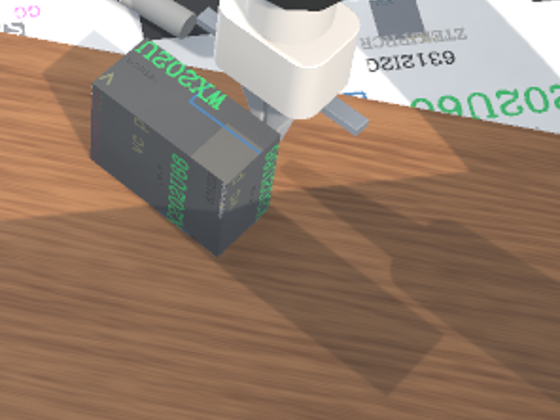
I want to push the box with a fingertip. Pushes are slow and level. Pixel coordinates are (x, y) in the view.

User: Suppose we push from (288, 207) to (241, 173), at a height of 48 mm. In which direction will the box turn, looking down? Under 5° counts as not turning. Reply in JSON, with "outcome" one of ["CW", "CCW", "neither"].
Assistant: {"outcome": "neither"}
